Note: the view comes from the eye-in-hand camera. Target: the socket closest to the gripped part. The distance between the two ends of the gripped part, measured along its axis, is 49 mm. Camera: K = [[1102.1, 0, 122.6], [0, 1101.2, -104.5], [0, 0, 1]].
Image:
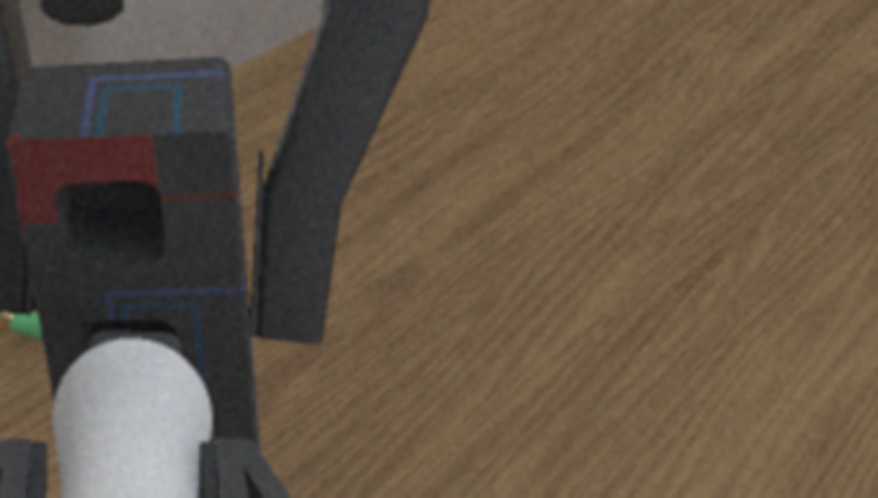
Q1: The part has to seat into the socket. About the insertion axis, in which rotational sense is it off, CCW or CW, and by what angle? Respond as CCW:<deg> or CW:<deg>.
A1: CW:6
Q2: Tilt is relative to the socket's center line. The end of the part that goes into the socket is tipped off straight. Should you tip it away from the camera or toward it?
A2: toward
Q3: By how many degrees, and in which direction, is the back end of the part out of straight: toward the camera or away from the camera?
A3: 18°, toward the camera
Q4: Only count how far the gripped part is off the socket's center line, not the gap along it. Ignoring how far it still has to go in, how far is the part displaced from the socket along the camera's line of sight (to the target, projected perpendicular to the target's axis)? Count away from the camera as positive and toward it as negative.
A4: -3.6 mm
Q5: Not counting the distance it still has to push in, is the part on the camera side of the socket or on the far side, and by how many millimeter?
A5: On the camera side, 3.6 mm.
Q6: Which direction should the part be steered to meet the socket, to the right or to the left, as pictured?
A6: It should be steered to the left.
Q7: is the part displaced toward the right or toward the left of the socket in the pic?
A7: toward the right
